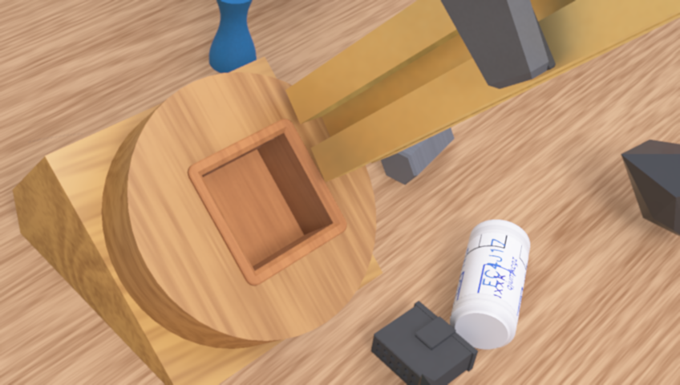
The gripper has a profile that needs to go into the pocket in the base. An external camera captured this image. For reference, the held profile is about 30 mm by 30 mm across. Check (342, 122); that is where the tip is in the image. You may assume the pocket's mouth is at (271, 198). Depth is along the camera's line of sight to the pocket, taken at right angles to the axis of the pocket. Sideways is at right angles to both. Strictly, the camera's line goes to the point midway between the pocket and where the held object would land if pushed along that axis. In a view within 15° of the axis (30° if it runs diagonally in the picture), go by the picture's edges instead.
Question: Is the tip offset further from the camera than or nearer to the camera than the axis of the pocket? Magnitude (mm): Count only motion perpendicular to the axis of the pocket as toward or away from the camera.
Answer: further, 32 mm
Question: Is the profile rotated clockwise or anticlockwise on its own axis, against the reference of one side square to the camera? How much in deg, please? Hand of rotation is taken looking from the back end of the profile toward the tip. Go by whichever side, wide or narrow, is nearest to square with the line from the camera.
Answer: clockwise, 8°
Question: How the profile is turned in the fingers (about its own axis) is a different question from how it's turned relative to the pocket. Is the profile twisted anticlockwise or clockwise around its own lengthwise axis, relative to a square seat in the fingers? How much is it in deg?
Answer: clockwise, 6°
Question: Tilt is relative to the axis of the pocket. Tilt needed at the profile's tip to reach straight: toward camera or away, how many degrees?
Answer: Away, 2°
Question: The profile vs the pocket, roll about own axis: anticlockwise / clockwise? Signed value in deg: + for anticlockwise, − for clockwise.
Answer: -6
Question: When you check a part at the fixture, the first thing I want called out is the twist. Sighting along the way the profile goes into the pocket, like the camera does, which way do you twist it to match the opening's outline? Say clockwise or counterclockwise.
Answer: counterclockwise
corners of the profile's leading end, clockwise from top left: (285, 89), (359, 66), (397, 153), (325, 182)
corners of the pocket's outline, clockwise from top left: (203, 174), (285, 131), (335, 222), (256, 270)
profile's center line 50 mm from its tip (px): (444, 64)
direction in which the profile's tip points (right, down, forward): [-0.53, 0.25, 0.81]
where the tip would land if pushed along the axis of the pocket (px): (334, 127)
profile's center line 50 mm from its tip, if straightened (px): (439, 67)
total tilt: 2°
